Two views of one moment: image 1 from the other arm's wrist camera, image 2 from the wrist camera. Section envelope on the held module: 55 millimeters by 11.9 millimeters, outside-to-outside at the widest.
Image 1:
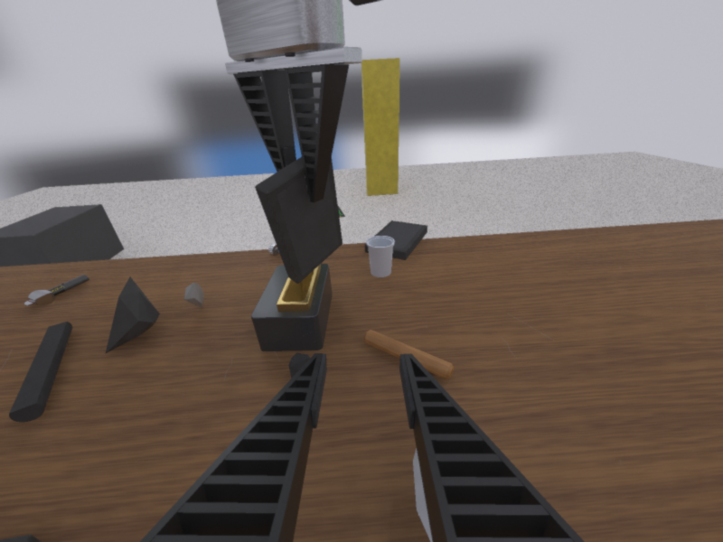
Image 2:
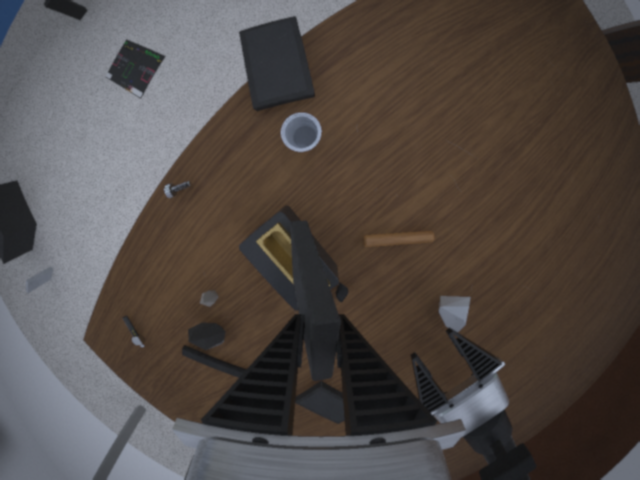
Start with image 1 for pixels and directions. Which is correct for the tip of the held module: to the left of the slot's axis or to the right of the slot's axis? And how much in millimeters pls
right, 15.8 mm
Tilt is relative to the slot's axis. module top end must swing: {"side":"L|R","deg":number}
{"side":"R","deg":4.3}
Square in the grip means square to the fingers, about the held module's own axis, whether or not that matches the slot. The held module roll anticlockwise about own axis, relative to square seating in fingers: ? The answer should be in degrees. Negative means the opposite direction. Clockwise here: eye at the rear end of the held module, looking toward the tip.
-1.4
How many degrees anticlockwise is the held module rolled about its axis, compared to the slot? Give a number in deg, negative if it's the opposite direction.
-38.0
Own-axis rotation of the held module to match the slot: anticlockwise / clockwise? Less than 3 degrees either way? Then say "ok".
anticlockwise
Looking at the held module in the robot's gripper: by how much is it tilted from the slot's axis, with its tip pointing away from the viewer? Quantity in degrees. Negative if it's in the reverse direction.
+19.8
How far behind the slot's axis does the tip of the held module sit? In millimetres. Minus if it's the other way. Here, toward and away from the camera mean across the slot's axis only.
+3.7
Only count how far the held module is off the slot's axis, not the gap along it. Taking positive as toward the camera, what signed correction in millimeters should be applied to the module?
+3.7 mm
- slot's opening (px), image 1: (300, 279)
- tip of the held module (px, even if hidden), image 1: (317, 260)
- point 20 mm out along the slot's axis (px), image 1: (296, 258)
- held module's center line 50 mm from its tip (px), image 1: (305, 213)
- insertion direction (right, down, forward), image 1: [0.05, 0.86, 0.50]
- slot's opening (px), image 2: (293, 264)
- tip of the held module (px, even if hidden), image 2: (299, 253)
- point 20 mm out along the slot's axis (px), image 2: (290, 275)
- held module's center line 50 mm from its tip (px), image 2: (311, 303)
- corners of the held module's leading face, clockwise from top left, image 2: (291, 222), (306, 221), (306, 279), (294, 281)
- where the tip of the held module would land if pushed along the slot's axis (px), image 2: (301, 247)
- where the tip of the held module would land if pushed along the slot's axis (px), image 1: (319, 274)
